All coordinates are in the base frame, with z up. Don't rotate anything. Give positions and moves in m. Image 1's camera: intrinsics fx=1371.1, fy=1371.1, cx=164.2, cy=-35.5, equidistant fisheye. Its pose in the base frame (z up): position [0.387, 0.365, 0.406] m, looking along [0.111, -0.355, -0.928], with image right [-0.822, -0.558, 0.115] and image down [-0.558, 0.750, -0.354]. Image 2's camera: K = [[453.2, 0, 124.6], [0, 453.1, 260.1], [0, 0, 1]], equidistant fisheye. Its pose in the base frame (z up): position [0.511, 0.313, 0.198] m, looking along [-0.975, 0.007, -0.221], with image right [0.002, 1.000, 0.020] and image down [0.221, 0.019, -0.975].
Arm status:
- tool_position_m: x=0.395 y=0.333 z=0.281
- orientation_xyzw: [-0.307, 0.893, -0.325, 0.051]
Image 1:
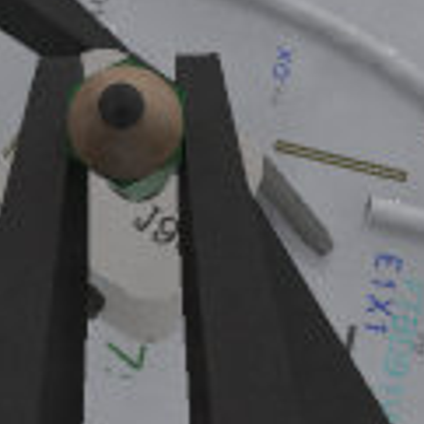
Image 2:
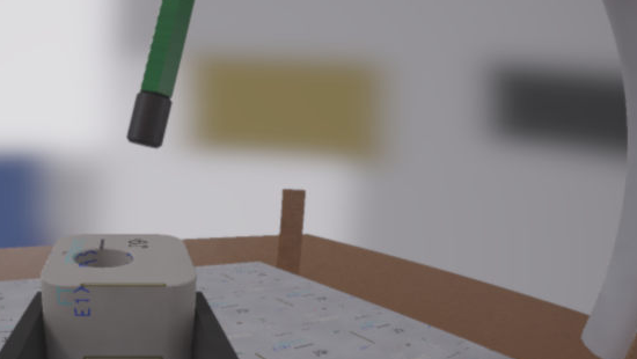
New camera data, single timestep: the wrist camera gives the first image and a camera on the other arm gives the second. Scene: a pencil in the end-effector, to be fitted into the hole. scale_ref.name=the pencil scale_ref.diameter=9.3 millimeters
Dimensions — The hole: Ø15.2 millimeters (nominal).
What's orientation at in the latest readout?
[-0.307, 0.893, -0.325, 0.051]

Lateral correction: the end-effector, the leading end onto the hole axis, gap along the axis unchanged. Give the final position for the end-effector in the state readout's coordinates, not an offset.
x=0.402 y=0.323 z=0.280
